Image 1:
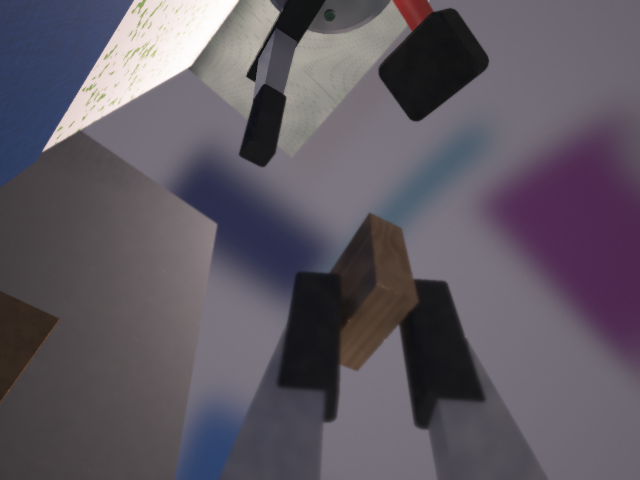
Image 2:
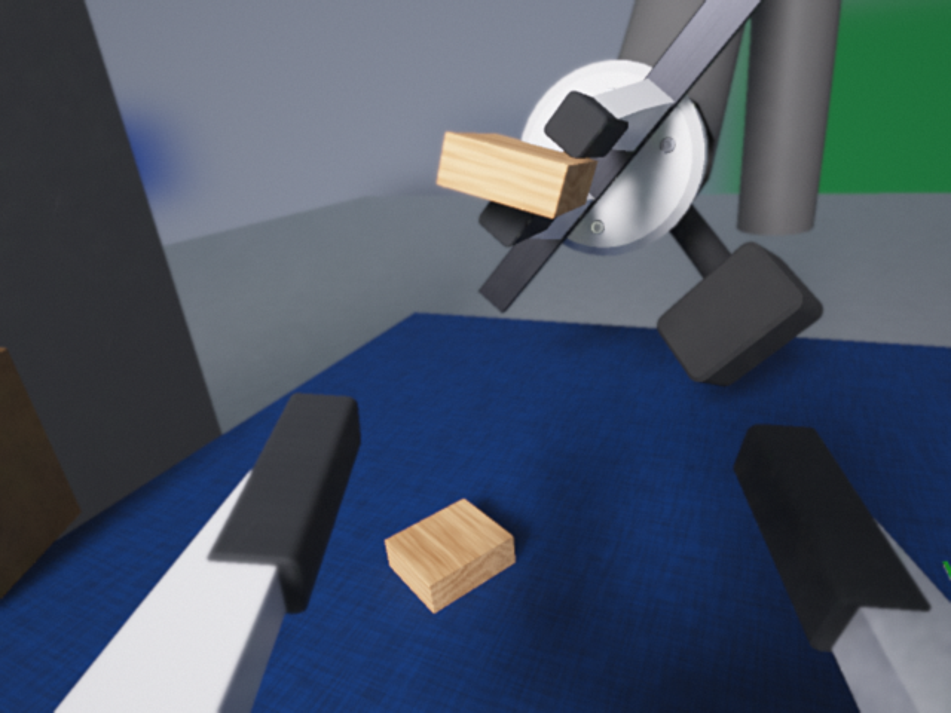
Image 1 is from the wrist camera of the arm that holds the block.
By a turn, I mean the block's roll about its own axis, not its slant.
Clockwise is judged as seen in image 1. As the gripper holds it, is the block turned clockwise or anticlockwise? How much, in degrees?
24° clockwise
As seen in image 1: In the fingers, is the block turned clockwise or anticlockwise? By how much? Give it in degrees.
24° clockwise
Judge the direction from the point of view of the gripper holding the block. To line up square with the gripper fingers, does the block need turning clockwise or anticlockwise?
anticlockwise
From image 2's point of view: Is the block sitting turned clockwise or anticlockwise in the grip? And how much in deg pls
24° anticlockwise
